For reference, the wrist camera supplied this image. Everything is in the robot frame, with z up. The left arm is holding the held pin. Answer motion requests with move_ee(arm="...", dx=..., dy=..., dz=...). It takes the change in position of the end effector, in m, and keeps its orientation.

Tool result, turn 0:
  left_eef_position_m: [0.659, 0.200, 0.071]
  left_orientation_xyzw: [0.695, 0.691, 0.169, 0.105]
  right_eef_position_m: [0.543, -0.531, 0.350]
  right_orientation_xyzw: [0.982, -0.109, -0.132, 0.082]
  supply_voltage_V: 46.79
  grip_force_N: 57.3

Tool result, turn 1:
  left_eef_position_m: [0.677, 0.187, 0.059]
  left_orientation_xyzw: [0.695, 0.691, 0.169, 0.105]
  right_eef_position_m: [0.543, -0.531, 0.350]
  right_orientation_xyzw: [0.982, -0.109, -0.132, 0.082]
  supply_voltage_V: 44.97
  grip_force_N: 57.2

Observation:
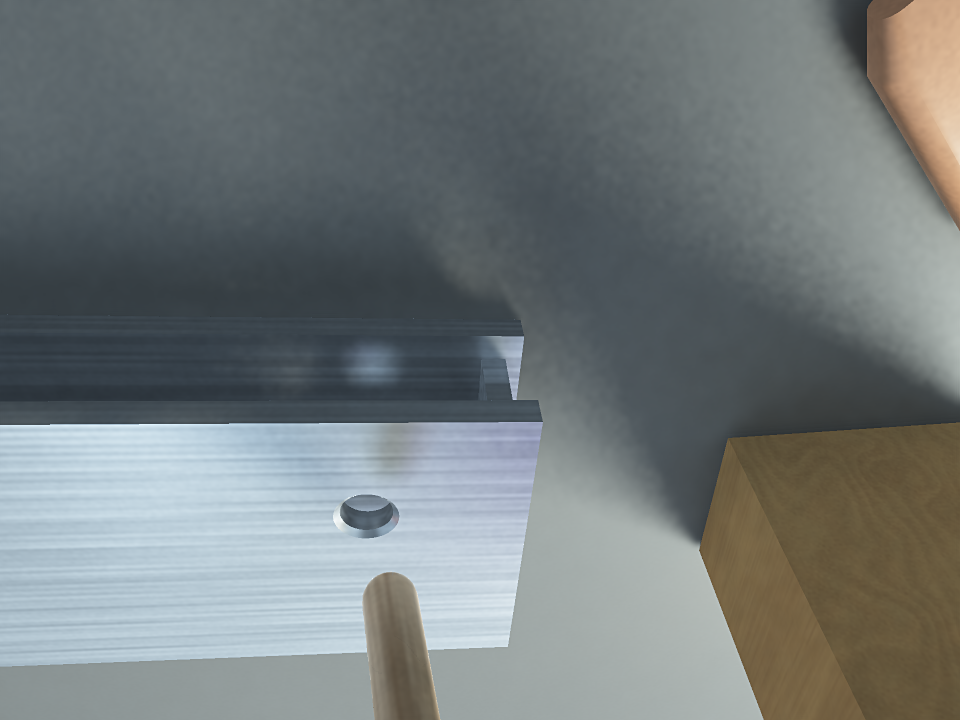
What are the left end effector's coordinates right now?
[0.677, 0.187, 0.059]

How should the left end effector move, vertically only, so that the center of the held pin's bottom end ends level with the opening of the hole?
move_ee(arm="left", dx=0.000, dy=0.000, dz=-0.008)

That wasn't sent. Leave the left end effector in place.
move_ee(arm="left", dx=0.000, dy=0.000, dz=0.000)
